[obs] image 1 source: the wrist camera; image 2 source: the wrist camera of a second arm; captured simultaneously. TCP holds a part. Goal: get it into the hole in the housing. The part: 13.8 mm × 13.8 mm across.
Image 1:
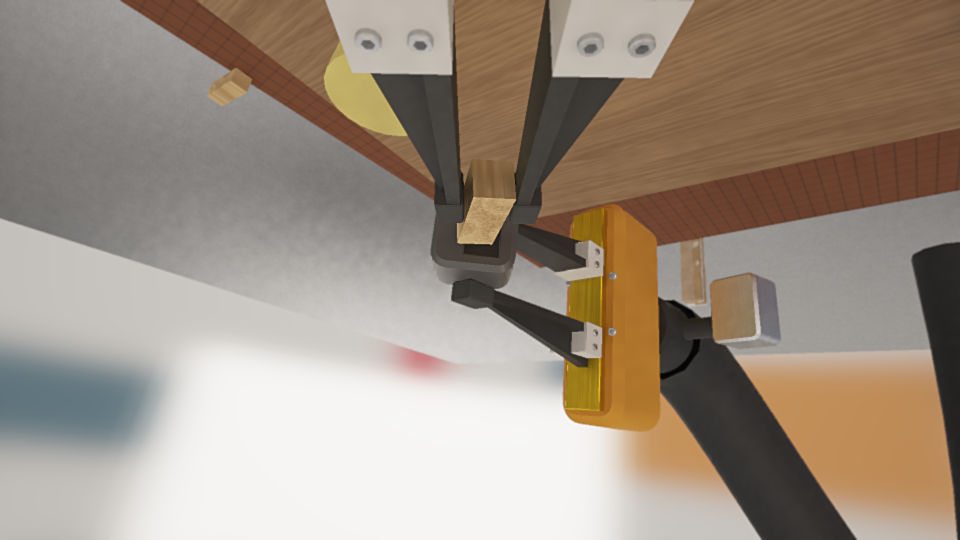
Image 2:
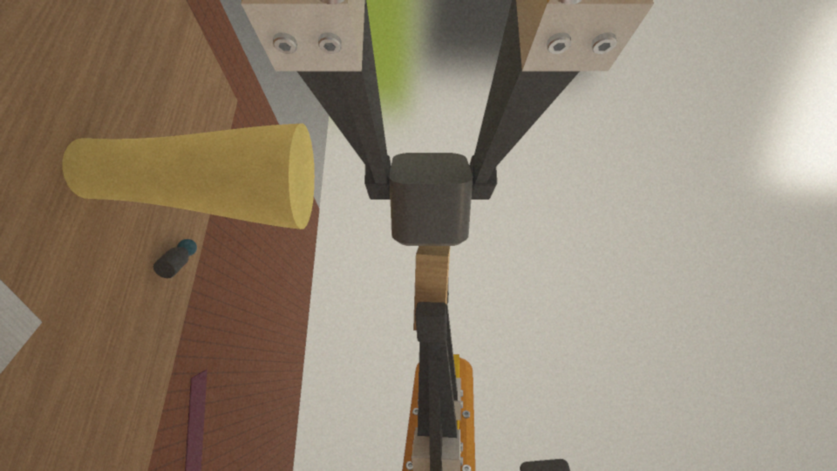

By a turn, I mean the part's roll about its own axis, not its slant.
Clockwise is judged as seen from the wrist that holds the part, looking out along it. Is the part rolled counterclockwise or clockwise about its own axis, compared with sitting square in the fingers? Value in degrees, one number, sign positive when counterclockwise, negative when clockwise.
+3
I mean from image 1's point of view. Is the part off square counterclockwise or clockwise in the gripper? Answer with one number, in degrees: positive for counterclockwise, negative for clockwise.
+3
